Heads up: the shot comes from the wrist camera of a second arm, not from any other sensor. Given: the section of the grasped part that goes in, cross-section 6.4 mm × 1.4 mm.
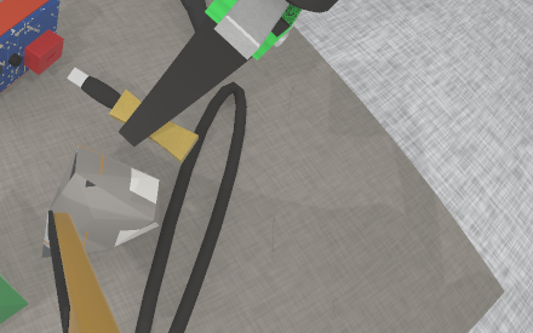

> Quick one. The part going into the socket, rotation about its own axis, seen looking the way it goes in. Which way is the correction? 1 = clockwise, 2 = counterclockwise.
1

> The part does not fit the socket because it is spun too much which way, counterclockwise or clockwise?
counterclockwise

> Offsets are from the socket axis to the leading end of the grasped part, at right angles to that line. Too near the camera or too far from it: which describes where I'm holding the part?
Too near the camera.

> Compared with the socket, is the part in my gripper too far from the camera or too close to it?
It's too close to the camera.

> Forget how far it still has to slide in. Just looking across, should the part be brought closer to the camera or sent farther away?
farther away

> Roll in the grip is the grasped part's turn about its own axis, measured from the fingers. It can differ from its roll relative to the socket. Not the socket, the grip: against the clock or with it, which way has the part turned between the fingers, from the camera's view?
against
